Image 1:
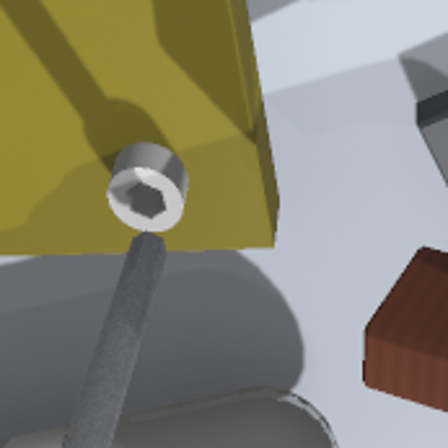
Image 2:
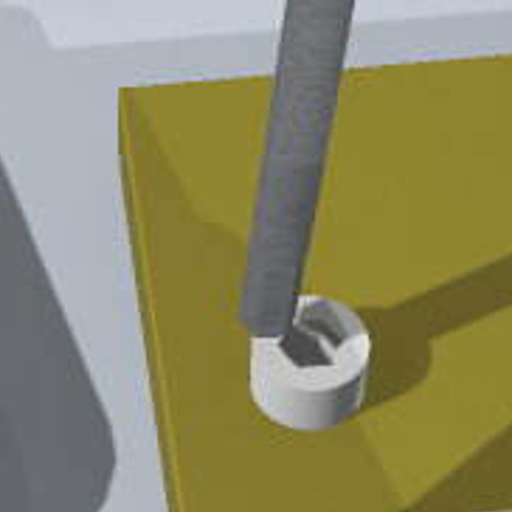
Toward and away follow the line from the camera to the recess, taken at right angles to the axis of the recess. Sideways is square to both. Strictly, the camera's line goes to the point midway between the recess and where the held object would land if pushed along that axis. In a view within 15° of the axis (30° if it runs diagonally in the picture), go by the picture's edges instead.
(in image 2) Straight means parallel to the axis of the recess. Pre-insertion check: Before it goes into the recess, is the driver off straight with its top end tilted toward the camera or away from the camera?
Its top end is tilted 2° away from the camera.

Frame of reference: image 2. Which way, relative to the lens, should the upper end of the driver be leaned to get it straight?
Toward the lens

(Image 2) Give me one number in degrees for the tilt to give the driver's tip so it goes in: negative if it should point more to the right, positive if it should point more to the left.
-4°

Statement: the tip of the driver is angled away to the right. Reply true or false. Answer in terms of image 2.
false

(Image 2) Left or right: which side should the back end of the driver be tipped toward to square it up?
Left

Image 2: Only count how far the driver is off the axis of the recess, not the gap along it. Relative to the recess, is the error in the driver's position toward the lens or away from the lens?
Toward the lens

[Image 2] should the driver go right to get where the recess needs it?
yes
